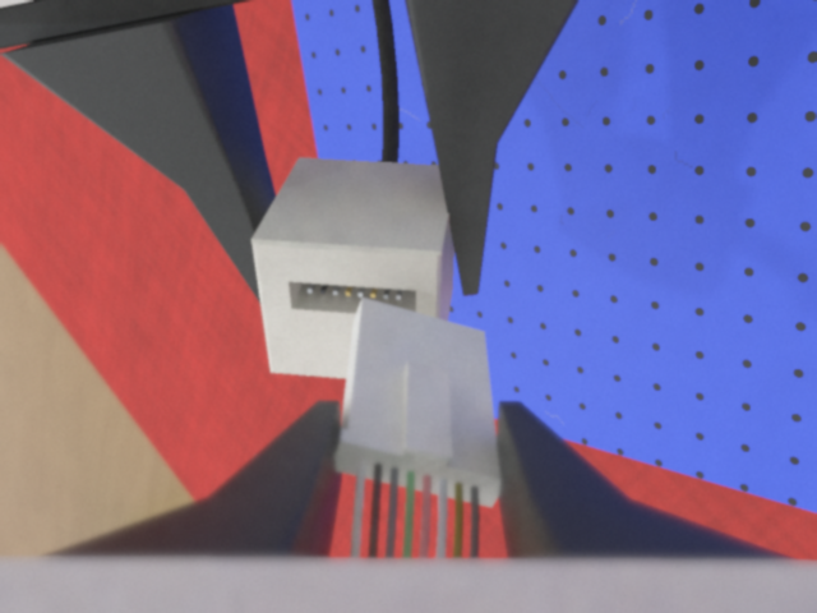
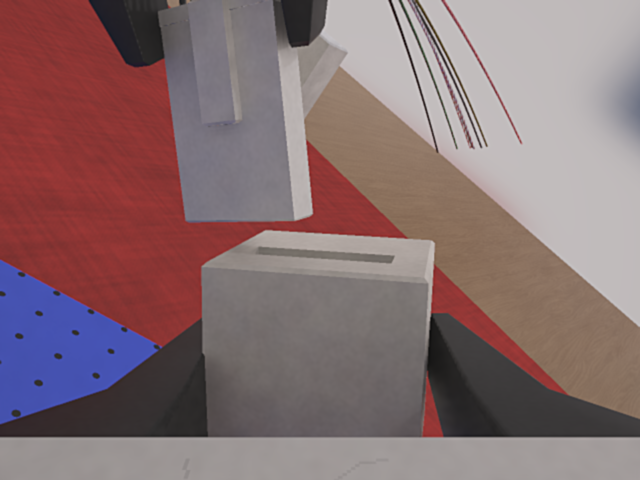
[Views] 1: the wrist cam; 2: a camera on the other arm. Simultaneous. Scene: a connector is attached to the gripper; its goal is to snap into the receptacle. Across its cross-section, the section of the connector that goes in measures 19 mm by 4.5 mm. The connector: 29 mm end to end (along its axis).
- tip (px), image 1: (419, 324)
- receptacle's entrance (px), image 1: (352, 300)
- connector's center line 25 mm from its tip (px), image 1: (419, 448)
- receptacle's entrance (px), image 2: (321, 254)
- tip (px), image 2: (247, 219)
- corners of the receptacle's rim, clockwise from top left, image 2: (246, 253), (258, 246), (395, 255), (391, 263)
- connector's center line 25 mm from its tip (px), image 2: (226, 34)
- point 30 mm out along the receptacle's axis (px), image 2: (327, 25)
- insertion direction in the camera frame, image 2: [-0.03, 0.98, 0.19]
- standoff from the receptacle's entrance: 4 mm
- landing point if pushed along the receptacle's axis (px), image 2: (247, 248)
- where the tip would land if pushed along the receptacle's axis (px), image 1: (422, 308)
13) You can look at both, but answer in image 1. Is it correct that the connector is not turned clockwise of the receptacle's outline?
No
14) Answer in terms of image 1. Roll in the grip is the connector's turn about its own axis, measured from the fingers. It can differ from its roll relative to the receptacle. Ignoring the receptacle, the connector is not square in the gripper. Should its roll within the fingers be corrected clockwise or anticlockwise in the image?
Anticlockwise
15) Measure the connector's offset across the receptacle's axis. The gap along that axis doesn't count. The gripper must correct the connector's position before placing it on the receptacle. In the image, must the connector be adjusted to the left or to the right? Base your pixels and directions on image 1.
To the left
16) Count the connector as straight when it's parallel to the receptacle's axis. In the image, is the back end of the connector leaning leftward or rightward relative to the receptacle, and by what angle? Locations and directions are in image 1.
Rightward, 7°
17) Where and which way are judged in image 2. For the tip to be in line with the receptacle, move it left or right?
right
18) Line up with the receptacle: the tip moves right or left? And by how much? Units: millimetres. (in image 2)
right, 10 mm
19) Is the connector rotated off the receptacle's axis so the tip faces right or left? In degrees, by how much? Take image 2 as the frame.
right, 7°
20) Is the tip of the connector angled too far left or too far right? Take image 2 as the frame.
Too far right
